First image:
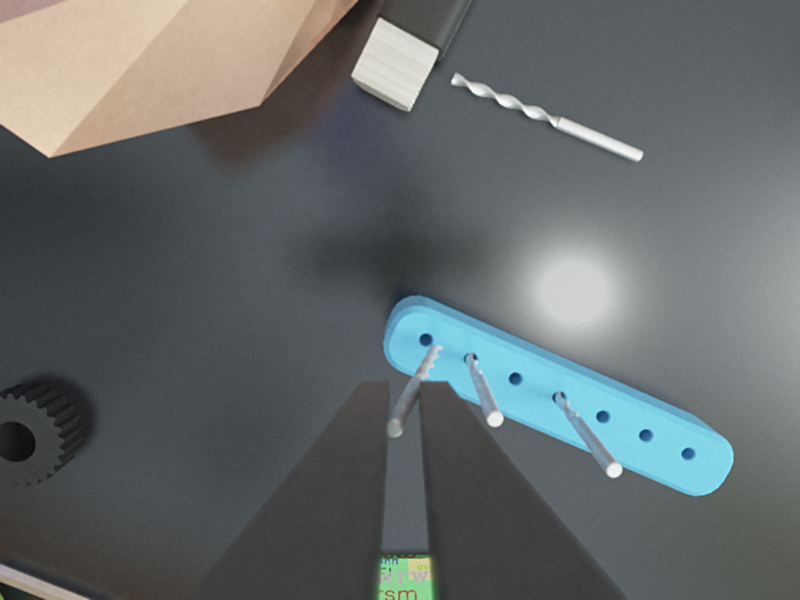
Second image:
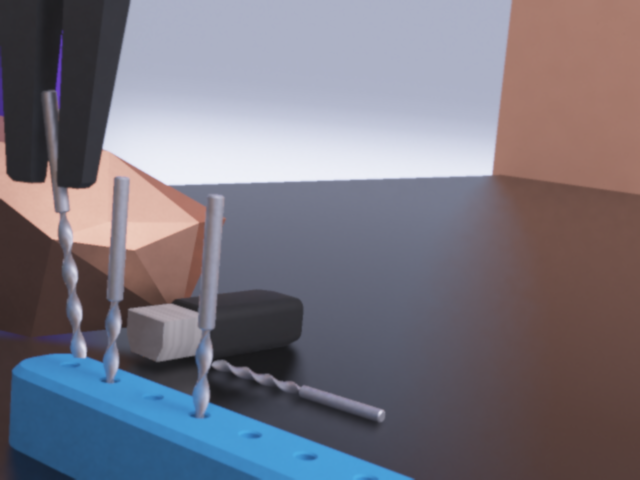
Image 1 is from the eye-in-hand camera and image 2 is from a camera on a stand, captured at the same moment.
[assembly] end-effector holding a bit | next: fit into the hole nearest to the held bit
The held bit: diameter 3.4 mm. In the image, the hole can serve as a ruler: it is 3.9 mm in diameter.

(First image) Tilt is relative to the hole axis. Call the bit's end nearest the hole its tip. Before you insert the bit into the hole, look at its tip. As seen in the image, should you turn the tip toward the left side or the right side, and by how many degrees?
The left side, 11 degrees

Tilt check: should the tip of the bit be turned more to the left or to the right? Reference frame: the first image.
left

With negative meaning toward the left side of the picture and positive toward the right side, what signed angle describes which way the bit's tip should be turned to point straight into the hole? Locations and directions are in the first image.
-11°

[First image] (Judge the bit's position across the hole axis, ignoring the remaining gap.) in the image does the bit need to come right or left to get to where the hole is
left

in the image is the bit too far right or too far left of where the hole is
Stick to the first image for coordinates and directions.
too far right

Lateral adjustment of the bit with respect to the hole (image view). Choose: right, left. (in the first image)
Left

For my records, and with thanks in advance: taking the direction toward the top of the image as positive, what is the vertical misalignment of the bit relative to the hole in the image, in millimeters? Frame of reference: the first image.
-1.4 mm
